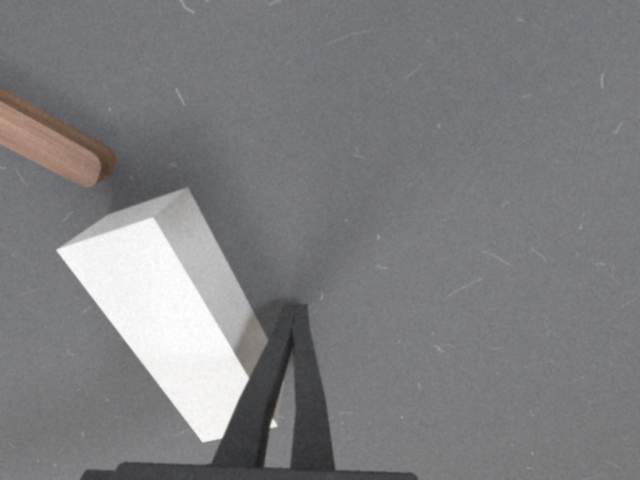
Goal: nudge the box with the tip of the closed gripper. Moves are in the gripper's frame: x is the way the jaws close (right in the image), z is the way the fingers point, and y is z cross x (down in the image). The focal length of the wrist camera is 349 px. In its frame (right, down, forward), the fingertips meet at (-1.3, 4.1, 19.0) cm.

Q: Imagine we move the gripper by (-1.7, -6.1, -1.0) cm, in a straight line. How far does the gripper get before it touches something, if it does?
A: All the way
